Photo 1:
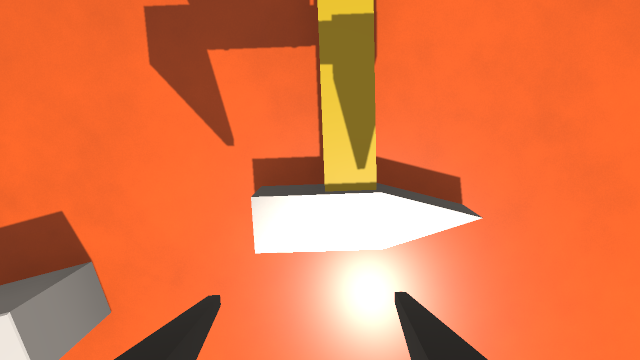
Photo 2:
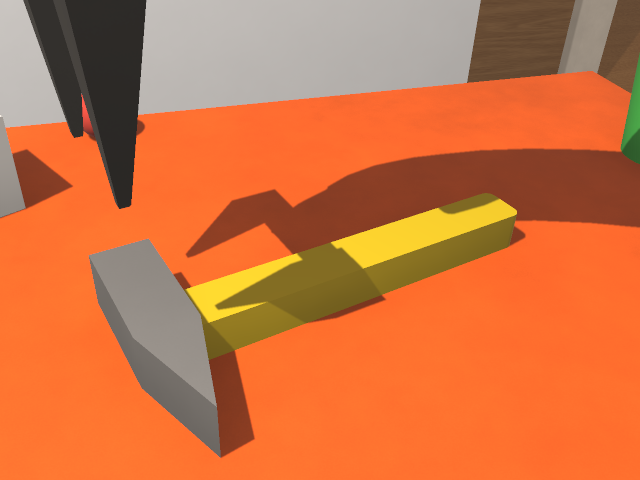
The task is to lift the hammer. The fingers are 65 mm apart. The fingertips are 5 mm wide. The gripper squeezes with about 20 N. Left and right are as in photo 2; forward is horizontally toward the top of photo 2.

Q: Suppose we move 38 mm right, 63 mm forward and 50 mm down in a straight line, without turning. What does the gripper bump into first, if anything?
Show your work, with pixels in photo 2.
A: Path of the gripper's tip: (98, 168) to (214, 195)
Height above the table: 96 mm to 45 mm
Nothing is in the way.
Answer: Nothing
